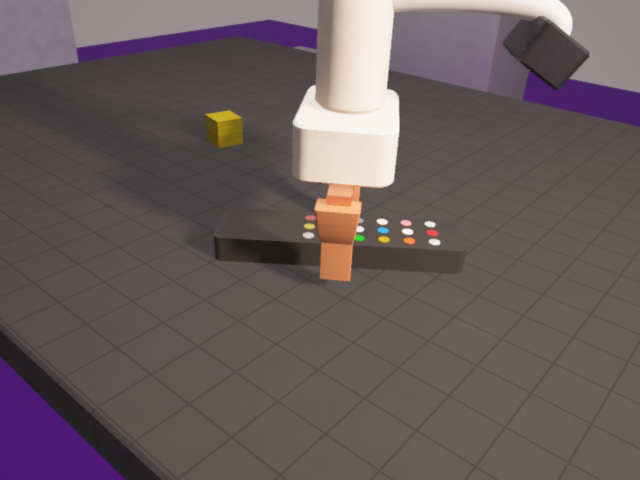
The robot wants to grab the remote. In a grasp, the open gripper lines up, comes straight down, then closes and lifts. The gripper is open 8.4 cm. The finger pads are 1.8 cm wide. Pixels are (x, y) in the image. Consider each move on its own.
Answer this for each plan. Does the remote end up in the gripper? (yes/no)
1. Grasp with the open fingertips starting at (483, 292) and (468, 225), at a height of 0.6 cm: no
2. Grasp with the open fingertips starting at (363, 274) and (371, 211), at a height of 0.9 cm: yes
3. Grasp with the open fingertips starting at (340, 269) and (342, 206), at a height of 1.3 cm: yes
